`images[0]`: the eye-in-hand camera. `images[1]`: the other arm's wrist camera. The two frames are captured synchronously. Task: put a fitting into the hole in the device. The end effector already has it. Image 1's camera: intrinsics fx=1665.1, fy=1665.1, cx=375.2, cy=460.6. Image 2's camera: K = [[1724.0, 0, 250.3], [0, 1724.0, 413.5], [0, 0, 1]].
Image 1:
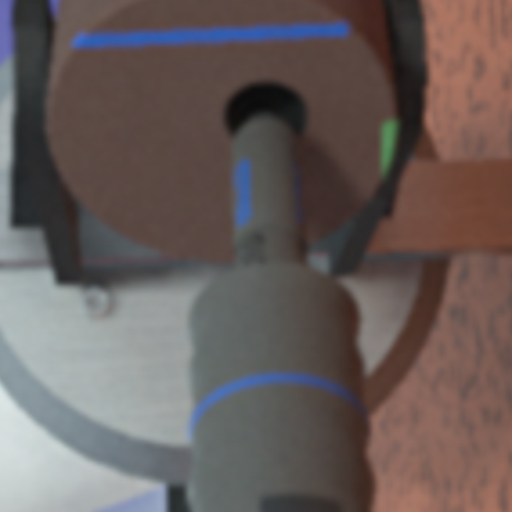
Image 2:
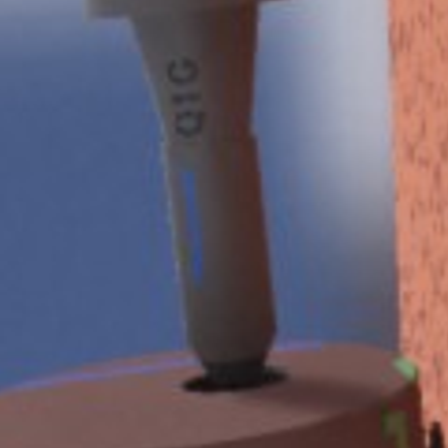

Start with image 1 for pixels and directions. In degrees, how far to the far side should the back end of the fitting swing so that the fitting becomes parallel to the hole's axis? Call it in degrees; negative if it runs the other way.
-3
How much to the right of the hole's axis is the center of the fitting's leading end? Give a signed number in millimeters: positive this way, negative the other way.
-0.1
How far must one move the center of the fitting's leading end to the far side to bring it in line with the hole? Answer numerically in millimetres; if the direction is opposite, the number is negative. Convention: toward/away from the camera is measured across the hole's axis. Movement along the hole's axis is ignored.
-1.0
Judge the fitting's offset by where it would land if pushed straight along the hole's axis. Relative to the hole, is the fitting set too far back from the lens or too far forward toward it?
Too far back from the lens, 1.0 mm.
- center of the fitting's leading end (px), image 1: [265, 125]
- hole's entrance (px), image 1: [266, 116]
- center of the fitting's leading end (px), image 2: [236, 379]
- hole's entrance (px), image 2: [237, 379]
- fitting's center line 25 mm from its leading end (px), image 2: [198, 46]
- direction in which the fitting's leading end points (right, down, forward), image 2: [0.11, 0.96, 0.27]
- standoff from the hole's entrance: 0.2 mm
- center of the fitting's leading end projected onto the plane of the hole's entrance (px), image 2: [236, 382]
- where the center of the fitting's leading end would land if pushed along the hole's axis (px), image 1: [265, 124]
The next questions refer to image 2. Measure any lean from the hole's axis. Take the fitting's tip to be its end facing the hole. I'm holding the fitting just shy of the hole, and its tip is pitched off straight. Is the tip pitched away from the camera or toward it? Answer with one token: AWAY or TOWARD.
AWAY
